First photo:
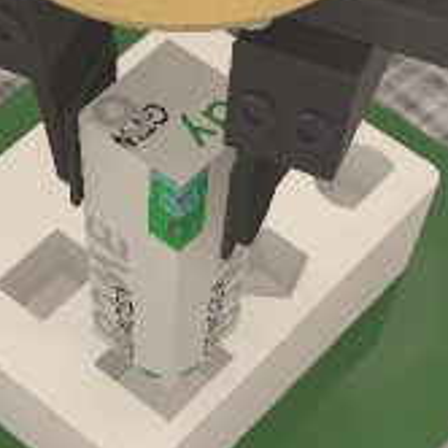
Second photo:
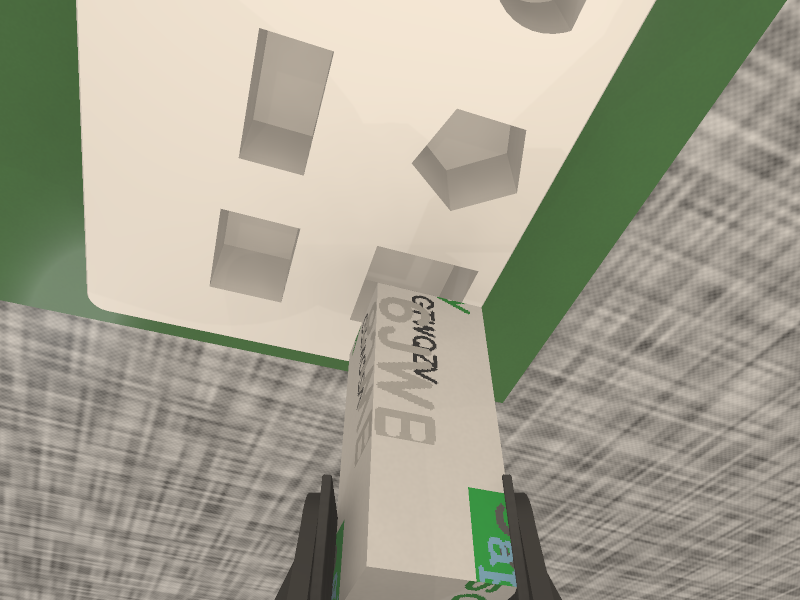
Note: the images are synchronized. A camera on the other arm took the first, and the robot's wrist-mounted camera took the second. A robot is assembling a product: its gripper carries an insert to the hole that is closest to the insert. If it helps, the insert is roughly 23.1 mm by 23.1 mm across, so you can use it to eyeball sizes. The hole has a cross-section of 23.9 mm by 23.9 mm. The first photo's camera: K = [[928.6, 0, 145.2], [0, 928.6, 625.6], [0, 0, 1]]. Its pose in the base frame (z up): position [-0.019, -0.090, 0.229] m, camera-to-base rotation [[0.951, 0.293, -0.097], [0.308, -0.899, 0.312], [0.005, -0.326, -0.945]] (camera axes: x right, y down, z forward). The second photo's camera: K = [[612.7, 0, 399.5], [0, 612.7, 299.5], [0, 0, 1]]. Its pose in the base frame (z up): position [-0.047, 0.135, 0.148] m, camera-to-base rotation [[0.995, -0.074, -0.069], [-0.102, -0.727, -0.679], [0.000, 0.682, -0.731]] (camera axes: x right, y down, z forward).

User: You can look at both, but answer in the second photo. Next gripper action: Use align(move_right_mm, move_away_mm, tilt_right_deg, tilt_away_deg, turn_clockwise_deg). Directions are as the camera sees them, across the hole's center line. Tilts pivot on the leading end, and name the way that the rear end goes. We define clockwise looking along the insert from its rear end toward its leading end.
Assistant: align(-0.1, -0.1, 0, 0, 0)
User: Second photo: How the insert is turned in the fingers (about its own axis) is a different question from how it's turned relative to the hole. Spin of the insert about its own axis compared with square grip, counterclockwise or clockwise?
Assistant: clockwise
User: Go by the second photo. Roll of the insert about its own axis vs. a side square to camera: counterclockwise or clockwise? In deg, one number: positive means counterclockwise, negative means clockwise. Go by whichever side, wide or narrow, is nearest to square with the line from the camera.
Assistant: -19.5
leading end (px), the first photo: [165, 330]
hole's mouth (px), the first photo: [164, 360]
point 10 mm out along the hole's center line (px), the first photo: [165, 334]
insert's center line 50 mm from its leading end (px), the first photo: [172, 151]
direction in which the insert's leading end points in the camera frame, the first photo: [0.00, 0.33, 0.95]
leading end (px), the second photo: [413, 331]
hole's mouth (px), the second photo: [411, 296]
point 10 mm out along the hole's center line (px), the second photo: [412, 326]
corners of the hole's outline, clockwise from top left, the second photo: [377, 245], [478, 271], [441, 340], [349, 319]
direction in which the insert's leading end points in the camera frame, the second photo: [0.00, -0.68, 0.73]
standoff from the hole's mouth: 11.5 mm
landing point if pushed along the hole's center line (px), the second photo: [412, 296]
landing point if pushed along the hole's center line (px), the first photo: [164, 360]
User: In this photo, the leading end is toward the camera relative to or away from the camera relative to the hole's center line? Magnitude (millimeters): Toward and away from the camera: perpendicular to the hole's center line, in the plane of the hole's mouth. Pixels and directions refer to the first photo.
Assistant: toward, 0.1 mm
